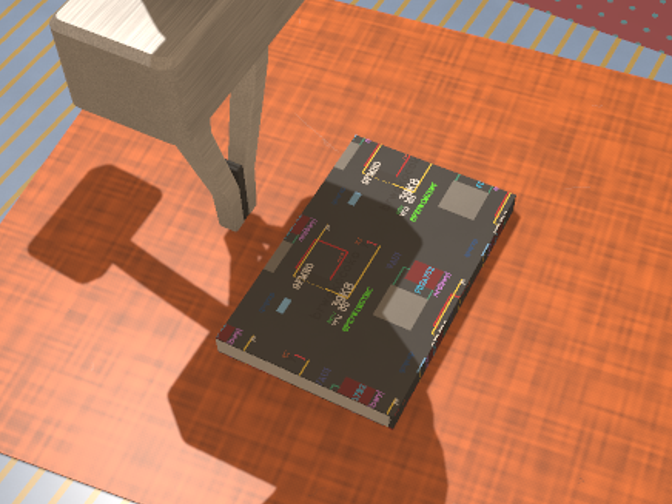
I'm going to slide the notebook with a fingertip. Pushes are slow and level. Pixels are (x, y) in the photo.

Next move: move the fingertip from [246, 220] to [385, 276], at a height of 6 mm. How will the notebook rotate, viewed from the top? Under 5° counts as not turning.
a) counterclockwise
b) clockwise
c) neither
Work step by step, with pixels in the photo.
In the photo, it goes mostly right.
The center of mass is at [372, 270].
The push's line passes through the center of mass.
Pushing right, through the center of mass, slides it with almost no turn.
Answer: c
